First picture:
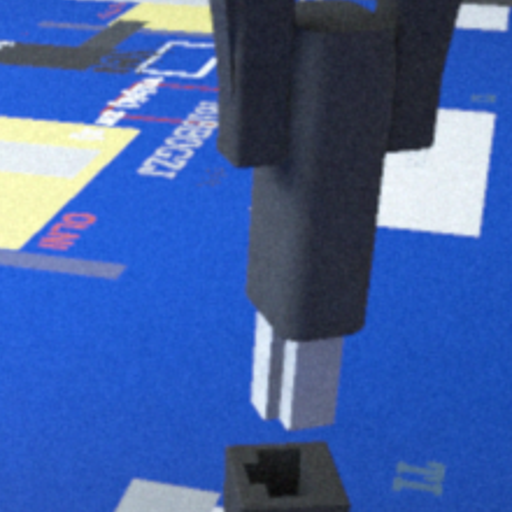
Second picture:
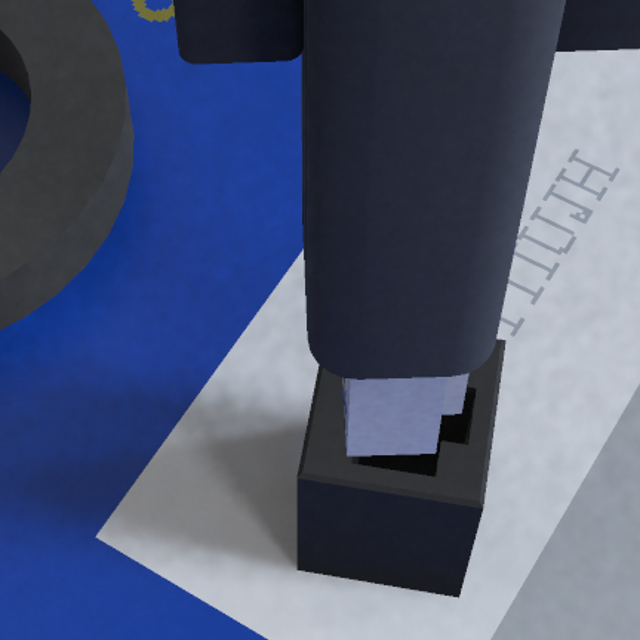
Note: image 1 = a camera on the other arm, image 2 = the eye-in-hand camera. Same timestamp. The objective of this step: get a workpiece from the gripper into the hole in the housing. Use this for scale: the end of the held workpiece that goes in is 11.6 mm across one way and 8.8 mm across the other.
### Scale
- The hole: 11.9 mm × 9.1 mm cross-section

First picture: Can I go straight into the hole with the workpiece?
Not yet. Turn the workpiece 12° clockwise, as seen from its top. Move the workpiece 1 mm left and 4 mm towards the camera. Then push it straight in.
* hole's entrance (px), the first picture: (285, 472)
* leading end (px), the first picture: (294, 406)
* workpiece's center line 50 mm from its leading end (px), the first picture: (327, 47)
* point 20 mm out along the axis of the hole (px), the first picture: (294, 347)
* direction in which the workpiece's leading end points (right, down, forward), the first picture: [-0.01, 0.85, 0.52]
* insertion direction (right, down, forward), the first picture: [0.00, 0.87, 0.49]
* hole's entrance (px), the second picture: (403, 405)
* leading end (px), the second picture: (386, 389)
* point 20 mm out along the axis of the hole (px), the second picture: (421, 276)
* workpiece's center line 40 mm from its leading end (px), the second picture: (419, 15)
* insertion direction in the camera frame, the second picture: [0.03, 0.46, 0.89]
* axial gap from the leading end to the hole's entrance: 9 mm
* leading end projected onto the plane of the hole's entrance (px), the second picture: (380, 439)
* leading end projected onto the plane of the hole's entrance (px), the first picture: (291, 458)

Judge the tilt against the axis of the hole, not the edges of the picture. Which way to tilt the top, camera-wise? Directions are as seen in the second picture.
Toward the camera.

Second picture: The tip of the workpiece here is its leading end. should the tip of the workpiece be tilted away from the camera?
yes

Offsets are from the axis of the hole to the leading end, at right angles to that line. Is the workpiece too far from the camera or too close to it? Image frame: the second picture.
Too close to the camera, by 3 mm.

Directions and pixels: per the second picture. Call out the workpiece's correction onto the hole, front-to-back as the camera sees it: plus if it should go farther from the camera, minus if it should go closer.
+3 mm
